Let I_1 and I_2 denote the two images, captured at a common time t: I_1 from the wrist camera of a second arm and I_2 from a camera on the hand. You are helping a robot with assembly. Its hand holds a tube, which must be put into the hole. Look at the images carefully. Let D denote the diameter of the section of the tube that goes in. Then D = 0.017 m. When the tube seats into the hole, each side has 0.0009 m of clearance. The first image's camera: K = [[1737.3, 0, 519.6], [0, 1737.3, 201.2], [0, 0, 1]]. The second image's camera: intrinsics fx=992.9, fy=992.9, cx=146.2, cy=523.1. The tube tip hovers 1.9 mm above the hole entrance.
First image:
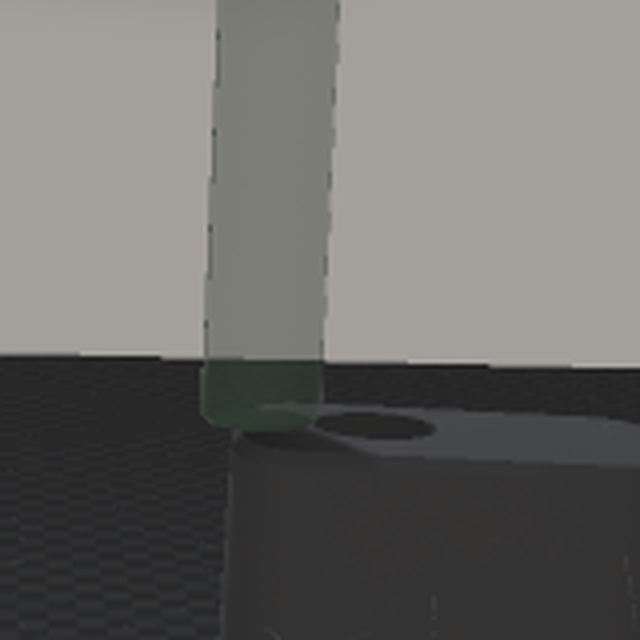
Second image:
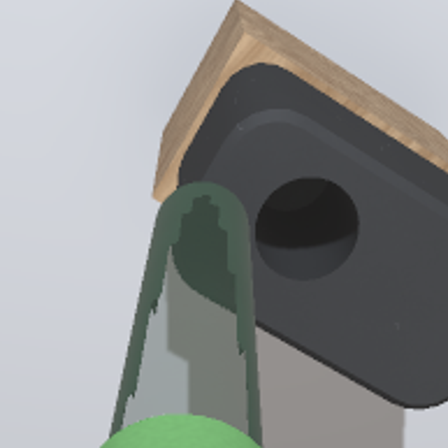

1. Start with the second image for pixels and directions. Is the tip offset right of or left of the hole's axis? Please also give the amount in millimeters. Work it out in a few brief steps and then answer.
Tip at (201, 228), hole at (306, 230)
Gap along the axis ≈ 1.9 mm
Pushed straight in, it lands at (201, 225)
Its miss has a component of 103.5 px left
Scale that way ≈ 5.56 px/mm
Offset = 103.5 / 5.56 = 18.6 mm
Answer: 18.6 mm left
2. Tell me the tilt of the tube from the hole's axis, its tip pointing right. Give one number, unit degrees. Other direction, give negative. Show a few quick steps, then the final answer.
Tip at (201, 228)
50 mm back along its center line: (193, 334)
If it were straight, that would be at (200, 335)
The difference has a component of 6.3 px left
At about 7.23 px/mm, that's 6.3 / 7.23 = 0.9 mm
Its rear end leans asin(0.9 / 50) = 1° that way, so its tip points right
Answer: +1
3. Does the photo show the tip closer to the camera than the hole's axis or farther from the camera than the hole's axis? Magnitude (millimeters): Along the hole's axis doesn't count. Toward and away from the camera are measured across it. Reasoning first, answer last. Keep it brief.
The second image: tip at (201, 228), hole at (306, 230)
The first image: tip at (260, 420), hole at (374, 425)
Let g be the gap along the axis, d the offset away from the second image's camera, and s the offset to the right in the second image
s ≈ -18.6 mm
In the second image it looks -6.3 mm out along the axis: 0.3 g + 0.94 d + 0.15 s = -6.3
In the first image it looks -0.2 mm out along the axis: 0.98 g - 0.15 d + 0.15 s = -0.2
Solving: g = 2.0 mm, d = -4.4 mm
Answer: 4.4 mm closer
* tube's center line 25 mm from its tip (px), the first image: (268, 248)
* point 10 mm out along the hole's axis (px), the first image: (379, 360)
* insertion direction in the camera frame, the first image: [-0.07, 0.99, 0.08]
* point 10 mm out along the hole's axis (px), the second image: (311, 247)
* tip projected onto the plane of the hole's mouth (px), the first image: (259, 433)
